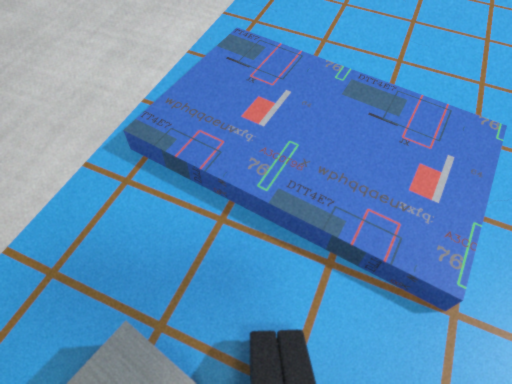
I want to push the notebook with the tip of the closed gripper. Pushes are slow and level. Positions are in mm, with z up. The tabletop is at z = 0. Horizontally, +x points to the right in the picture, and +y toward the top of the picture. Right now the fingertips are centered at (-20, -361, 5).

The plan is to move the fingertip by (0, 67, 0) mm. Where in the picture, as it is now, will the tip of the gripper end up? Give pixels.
(271, 164)

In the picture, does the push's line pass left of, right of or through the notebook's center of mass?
Left of it

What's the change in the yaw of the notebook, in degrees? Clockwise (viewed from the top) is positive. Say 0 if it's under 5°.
10
